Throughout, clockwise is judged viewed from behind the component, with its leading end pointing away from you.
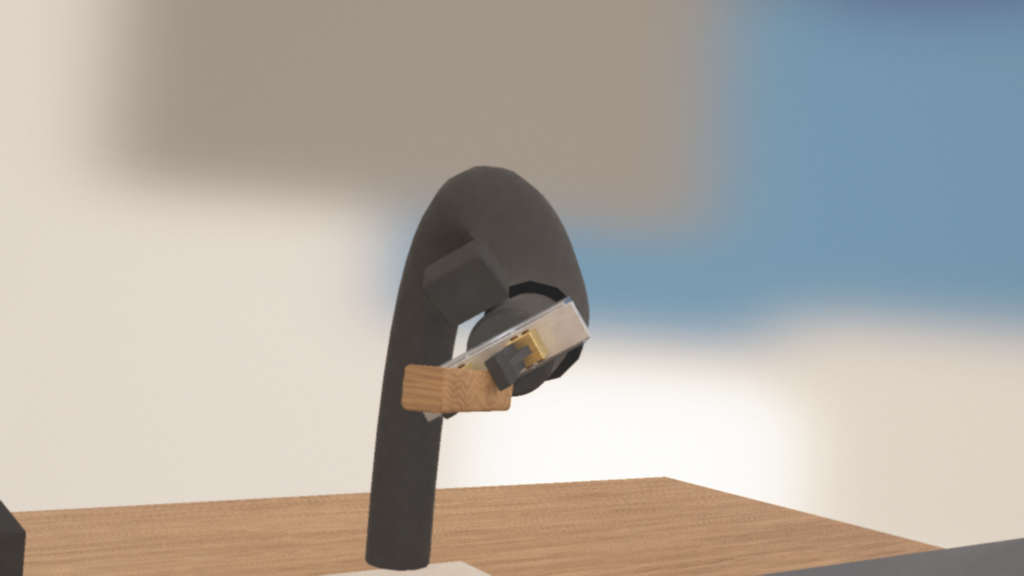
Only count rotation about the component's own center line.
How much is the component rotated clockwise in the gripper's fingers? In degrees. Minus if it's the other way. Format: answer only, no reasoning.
-32
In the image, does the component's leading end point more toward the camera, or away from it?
toward
